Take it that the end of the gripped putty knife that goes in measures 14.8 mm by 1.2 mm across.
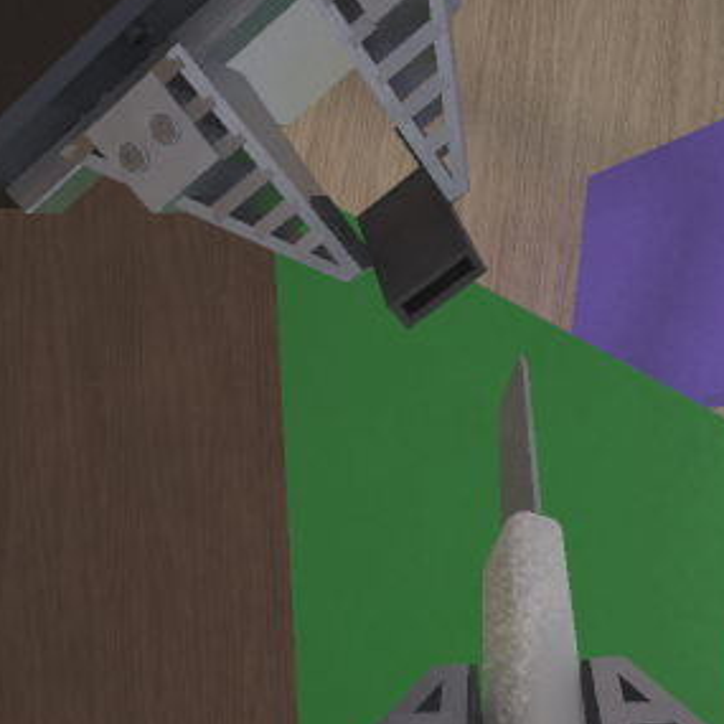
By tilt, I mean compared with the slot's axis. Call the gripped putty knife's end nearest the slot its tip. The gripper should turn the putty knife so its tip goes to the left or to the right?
So the tip goes to the left.
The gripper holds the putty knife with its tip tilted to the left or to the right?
The tip is tilted to the right.
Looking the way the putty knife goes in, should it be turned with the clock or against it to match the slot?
With it
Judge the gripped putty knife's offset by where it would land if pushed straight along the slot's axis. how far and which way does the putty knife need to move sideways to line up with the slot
6.4 mm left
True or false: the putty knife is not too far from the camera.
False
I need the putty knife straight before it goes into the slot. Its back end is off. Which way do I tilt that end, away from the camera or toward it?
Away from the camera.
